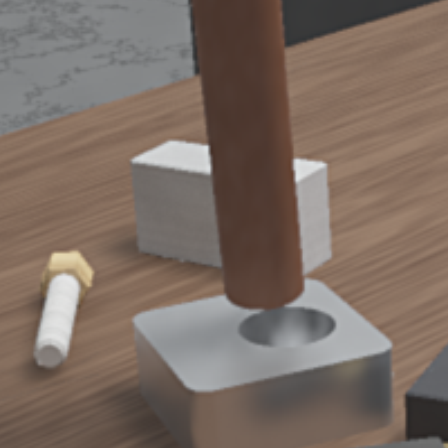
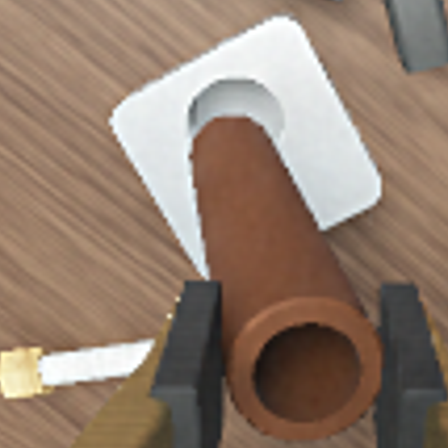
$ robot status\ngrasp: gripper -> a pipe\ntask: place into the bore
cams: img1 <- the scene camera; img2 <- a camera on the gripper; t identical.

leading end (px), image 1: [264, 288]
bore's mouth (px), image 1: [287, 326]
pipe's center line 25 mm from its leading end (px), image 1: [256, 204]
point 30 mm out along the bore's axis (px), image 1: [280, 219]
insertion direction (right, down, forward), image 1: [0.08, 0.93, 0.35]
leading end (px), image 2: [231, 155]
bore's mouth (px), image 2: [235, 126]
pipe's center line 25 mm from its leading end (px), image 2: [240, 181]
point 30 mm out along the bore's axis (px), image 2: [226, 152]
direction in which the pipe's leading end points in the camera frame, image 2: [-0.20, -0.44, 0.87]
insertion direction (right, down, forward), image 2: [-0.05, -0.45, 0.89]
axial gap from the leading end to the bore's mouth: 11 mm
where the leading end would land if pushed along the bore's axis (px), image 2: [235, 146]
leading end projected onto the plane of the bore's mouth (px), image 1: [267, 326]

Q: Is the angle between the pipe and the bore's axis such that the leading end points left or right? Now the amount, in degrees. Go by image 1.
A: 1° right

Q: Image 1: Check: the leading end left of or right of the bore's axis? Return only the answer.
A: left

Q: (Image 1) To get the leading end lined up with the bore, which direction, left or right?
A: right

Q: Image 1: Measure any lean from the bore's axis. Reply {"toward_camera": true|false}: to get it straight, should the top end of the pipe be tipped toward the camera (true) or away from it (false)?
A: {"toward_camera": false}

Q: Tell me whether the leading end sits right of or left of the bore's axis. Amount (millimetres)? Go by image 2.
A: 0 mm
